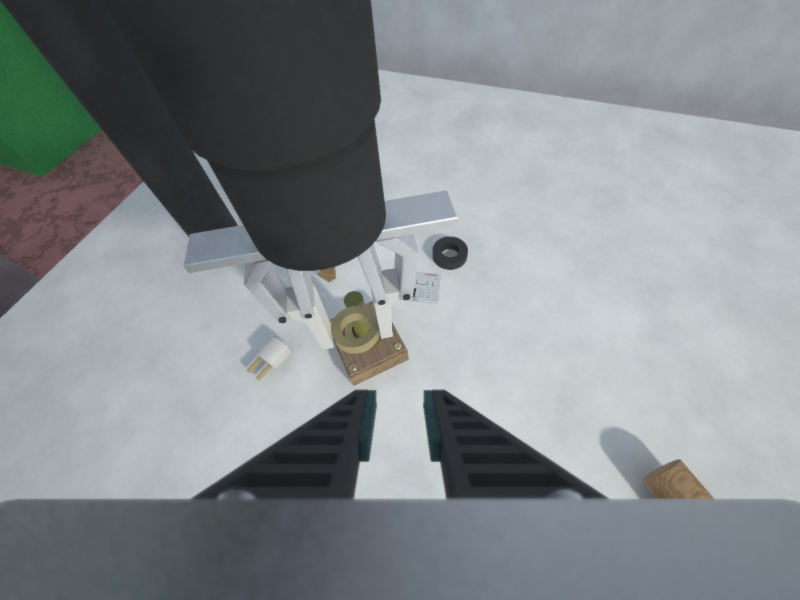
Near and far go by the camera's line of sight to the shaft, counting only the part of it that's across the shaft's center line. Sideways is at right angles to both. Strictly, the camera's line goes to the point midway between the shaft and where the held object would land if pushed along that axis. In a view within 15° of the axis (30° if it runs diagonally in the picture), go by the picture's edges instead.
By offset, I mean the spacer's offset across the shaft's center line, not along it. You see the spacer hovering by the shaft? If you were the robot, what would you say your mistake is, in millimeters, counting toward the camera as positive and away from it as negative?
+33 mm
